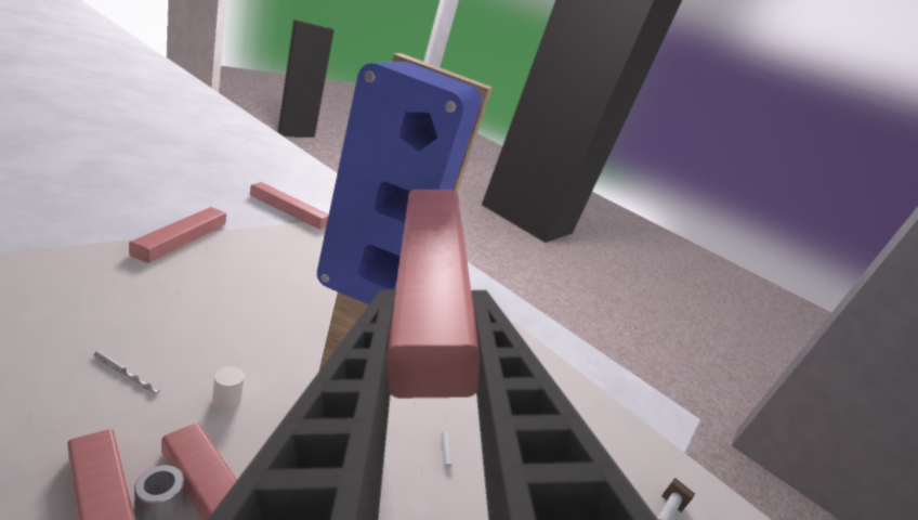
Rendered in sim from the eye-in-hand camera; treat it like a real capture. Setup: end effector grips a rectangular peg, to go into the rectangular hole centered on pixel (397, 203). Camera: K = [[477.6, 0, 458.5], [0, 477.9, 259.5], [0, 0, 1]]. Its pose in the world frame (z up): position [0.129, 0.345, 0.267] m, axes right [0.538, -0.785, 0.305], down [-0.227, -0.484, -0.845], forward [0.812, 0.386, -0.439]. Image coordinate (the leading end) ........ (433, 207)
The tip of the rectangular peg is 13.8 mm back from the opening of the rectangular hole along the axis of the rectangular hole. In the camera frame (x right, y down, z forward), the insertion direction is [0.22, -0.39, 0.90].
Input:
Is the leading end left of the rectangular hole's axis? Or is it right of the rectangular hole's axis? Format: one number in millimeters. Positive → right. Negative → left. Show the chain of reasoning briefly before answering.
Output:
Leading end at (433, 207), rectangular hole at (397, 203)
Gap along the axis ≈ 13.8 mm
Pushed straight in, it lands at (441, 198)
Its miss has a component of 44.6 px right
Scale that way ≈ 2.17 px/mm
Offset = 44.6 / 2.17 = 20.6 mm
Answer: 20.6

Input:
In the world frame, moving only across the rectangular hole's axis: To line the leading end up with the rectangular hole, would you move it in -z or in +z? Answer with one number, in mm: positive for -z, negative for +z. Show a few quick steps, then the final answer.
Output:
Move right ≈ -20.6 mm, along [0.35, -0.88, 0.31]
Move down in the image ≈ 3.7 mm, along [0.11, -0.29, -0.95]
z: -20.6 × 0.31 + 3.7 × -0.95 = -9.9 mm
Answer: 9.9

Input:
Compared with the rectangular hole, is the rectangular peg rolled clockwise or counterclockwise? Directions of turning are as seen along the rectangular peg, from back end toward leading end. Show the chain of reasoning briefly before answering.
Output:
Across its leading end, its midline runs from (409, 207) to (458, 207)
Matched to the rectangular hole, that would run from (409, 200) to (457, 213)
So it's rolled about 16° counterclockwise
Answer: counterclockwise

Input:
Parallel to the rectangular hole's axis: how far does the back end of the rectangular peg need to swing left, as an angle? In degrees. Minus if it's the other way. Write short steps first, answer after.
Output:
Leading end at (433, 207)
50 mm back along its center line: (433, 263)
If it were straight, that would be at (392, 252)
The difference has a component of 39.3 px right
At about 3.01 px/mm, that's 39.3 / 3.01 = 13.1 mm
Its back end leans asin(13.1 / 50) = 15° that way, so its leading end points left
Answer: 15

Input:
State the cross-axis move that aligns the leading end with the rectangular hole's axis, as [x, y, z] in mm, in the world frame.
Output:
[-6.7, 17.1, -10.0]

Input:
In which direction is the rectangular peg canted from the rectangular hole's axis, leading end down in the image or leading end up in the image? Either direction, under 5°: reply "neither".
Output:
neither

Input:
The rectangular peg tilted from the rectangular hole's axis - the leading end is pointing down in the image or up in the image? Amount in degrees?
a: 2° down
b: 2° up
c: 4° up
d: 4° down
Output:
c

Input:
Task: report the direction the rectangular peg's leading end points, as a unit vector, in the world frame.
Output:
[0.80, 0.60, -0.02]

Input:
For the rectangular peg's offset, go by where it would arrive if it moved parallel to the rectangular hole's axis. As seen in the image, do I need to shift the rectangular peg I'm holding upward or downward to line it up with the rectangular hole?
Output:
downward

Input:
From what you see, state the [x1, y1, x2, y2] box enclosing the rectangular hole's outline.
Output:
[372, 179, 423, 226]

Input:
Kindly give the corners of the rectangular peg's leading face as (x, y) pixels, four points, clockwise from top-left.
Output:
(408, 189), (458, 189), (457, 224), (409, 223)

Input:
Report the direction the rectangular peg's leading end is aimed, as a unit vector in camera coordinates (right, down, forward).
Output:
[-0.05, -0.46, 0.89]
